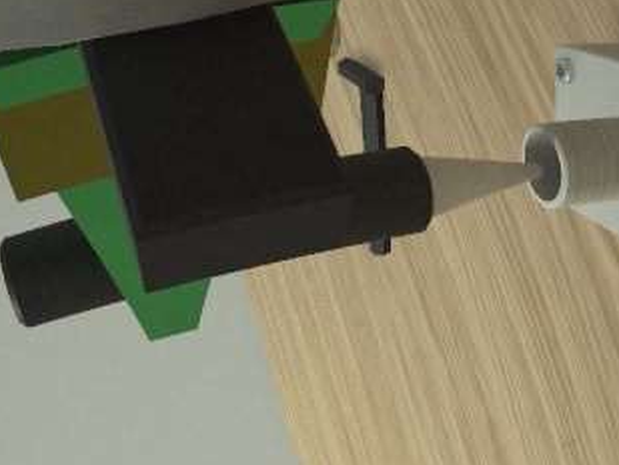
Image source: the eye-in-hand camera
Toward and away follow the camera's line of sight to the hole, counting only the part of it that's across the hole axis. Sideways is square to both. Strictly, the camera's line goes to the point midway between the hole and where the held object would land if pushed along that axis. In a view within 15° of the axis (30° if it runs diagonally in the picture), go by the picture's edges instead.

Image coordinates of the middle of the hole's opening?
[542, 166]
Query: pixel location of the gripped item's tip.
[540, 170]
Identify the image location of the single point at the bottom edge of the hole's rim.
[548, 201]
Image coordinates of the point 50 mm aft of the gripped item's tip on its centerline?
[256, 219]
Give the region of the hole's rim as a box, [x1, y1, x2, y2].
[524, 131, 561, 201]
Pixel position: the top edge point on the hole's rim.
[535, 131]
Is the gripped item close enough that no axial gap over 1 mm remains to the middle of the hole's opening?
Yes
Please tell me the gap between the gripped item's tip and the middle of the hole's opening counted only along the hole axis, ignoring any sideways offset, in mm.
0.7 mm
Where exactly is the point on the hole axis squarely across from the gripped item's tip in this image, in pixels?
[539, 166]
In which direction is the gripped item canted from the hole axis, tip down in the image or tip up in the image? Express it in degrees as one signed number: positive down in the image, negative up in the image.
0.0
